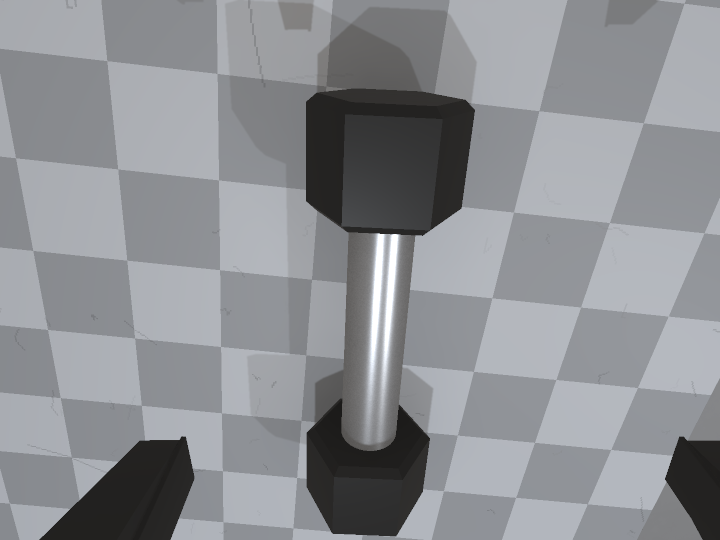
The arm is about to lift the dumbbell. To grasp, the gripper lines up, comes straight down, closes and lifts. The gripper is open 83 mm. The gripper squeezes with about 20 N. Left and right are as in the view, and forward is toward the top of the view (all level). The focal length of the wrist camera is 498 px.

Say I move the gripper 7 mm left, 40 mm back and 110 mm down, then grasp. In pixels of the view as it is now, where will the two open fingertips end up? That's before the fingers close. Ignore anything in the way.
(274, 324) and (477, 323)

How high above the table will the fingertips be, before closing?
17 mm

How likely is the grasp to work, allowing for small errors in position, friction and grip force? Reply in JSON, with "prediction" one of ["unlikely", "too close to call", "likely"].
{"prediction": "likely"}
